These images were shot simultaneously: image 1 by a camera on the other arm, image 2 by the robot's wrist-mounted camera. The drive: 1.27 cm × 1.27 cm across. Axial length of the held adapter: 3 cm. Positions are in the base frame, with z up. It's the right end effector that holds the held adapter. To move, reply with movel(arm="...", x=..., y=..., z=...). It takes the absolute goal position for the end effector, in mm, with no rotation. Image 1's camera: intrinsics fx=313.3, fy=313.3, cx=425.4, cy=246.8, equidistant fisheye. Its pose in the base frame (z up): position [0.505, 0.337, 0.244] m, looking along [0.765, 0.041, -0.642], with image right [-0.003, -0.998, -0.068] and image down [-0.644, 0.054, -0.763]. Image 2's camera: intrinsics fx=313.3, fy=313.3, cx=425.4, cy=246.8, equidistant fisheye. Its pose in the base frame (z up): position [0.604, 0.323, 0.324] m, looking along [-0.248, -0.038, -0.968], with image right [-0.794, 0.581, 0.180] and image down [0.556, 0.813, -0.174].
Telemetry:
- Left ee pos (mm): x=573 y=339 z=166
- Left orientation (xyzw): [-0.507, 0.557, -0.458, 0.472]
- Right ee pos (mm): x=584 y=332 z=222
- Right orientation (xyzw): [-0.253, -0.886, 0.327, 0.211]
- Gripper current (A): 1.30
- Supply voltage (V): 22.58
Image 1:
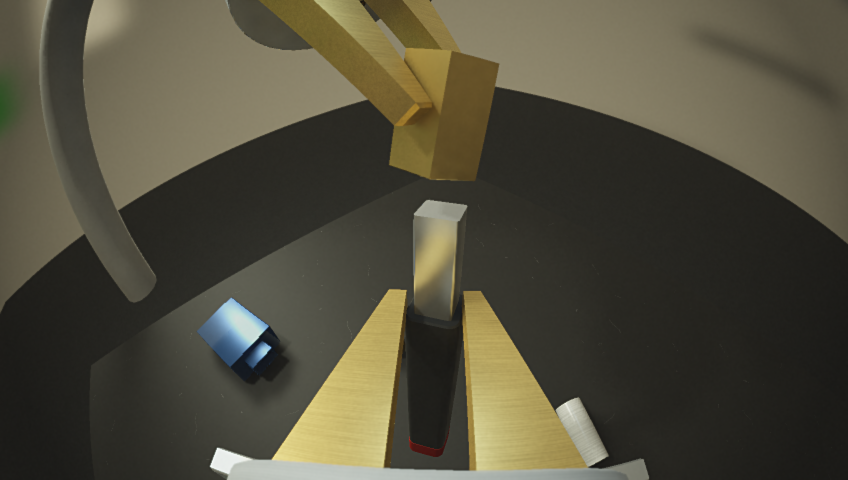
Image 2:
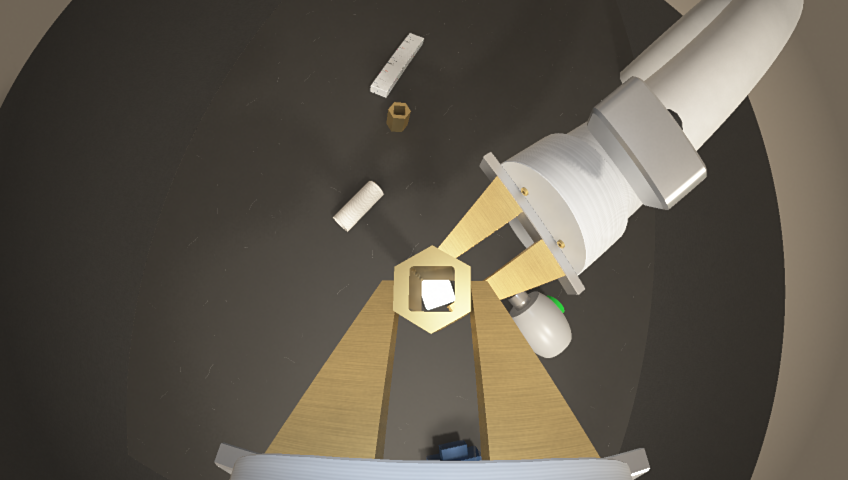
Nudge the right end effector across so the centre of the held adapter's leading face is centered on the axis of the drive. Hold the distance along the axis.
movel(arm="right", x=583, y=330, z=222)
